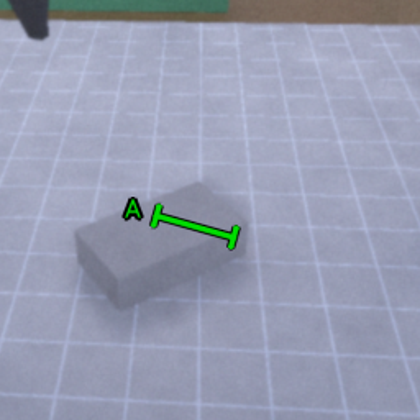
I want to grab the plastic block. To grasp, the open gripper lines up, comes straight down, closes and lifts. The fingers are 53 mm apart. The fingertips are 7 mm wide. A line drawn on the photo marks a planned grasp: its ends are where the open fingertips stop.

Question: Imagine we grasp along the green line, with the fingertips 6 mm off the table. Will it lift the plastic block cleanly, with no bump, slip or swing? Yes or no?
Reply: No
